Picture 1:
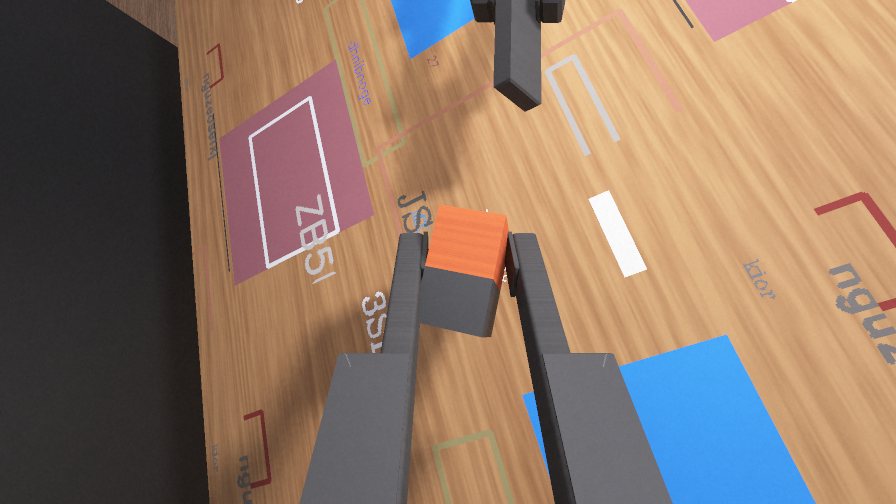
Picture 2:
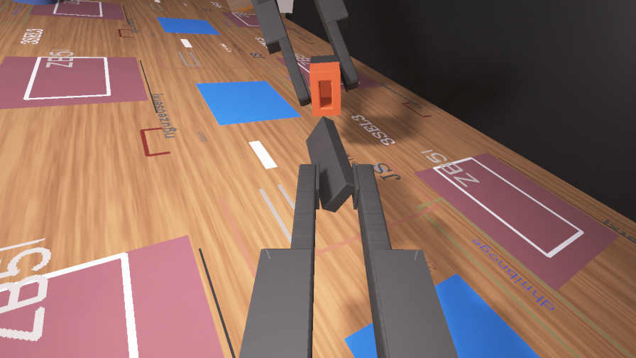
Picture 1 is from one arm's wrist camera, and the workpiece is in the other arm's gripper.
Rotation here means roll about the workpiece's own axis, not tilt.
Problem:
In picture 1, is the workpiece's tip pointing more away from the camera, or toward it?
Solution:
Toward

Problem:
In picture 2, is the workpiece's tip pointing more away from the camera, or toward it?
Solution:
Away

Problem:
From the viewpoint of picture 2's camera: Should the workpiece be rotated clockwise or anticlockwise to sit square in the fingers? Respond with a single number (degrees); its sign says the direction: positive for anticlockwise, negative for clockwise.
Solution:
32

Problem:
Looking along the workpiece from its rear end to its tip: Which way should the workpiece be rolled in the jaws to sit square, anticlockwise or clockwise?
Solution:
Anticlockwise
